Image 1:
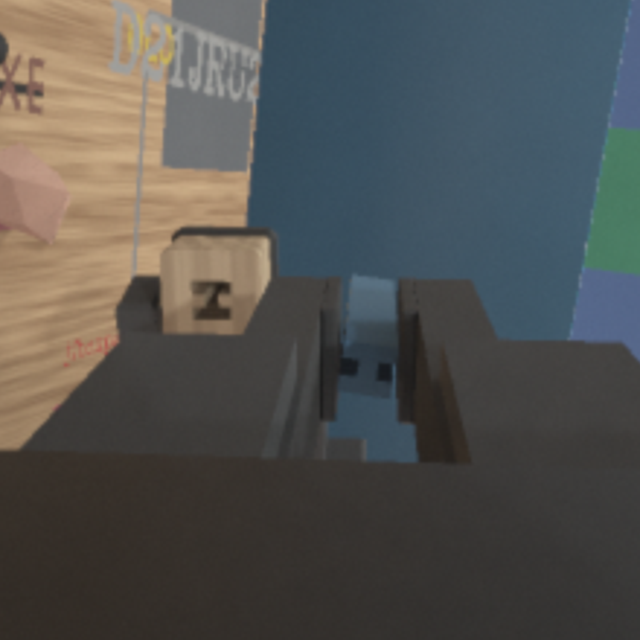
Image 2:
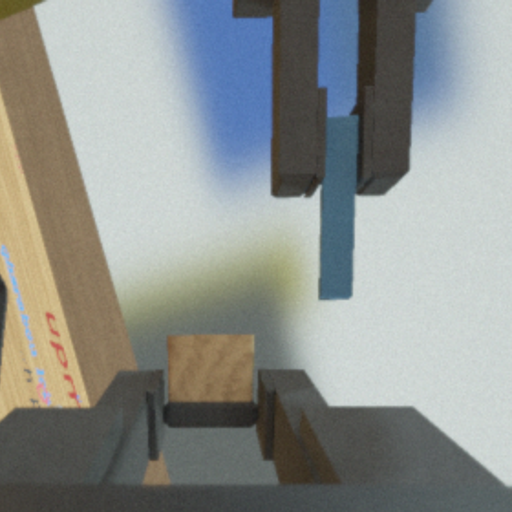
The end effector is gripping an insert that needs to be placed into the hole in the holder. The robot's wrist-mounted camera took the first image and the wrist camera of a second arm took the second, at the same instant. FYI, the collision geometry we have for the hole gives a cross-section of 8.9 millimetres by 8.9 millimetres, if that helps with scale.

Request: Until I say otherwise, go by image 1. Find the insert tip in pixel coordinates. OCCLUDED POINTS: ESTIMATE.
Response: x=369, y=297
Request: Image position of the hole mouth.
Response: x=211, y=300
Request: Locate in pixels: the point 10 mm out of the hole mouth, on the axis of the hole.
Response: x=203, y=312
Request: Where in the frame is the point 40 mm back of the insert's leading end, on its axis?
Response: x=367, y=358
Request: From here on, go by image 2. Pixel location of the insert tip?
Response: x=334, y=298
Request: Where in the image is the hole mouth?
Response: x=210, y=337
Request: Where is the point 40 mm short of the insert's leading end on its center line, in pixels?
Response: x=338, y=146
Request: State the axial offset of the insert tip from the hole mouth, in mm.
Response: 10.3 mm
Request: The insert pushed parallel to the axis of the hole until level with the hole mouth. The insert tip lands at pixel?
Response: x=334, y=336
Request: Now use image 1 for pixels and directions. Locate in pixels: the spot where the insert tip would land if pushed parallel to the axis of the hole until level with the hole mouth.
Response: x=369, y=286
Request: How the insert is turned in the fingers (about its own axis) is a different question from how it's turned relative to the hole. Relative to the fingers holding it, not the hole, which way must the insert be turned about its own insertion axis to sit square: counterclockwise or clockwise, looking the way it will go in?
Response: Counterclockwise
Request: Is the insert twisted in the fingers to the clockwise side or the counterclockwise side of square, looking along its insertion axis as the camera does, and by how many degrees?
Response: the clockwise side, 7.6 degrees
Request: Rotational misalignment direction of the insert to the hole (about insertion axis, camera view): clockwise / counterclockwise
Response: clockwise
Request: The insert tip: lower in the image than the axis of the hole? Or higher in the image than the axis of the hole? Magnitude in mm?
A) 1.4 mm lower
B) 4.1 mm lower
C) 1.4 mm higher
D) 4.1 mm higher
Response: D
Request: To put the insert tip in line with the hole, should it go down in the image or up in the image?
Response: down
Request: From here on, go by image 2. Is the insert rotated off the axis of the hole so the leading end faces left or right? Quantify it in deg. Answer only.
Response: 0.0°
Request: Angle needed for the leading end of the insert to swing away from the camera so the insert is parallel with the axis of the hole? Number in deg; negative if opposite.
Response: 0.0
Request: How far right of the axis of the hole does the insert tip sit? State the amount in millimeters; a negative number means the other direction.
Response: 34.1
